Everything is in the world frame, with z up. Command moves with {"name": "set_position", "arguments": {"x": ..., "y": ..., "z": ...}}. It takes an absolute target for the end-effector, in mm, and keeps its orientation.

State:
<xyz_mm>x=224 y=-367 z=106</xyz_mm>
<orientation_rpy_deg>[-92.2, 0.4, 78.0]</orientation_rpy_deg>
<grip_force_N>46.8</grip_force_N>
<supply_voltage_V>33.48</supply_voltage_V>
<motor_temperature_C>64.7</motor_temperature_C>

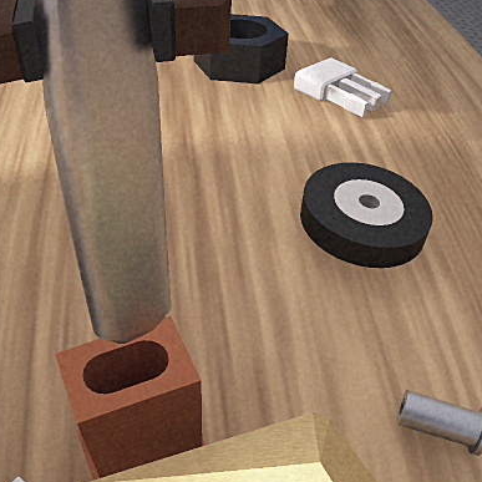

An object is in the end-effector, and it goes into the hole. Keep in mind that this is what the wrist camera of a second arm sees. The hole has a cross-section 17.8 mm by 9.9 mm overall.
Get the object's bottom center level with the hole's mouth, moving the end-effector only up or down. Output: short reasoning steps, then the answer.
Now at x=224 y=-367 z=106
Move by x=0 y=0 z=-10
x: 224 + 0 = 224
y: -367 + 0 = -367
z: 106 - 10 = 96
Final answer: {"name": "set_position", "arguments": {"x": 224, "y": -367, "z": 96}}
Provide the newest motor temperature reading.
64.7 C
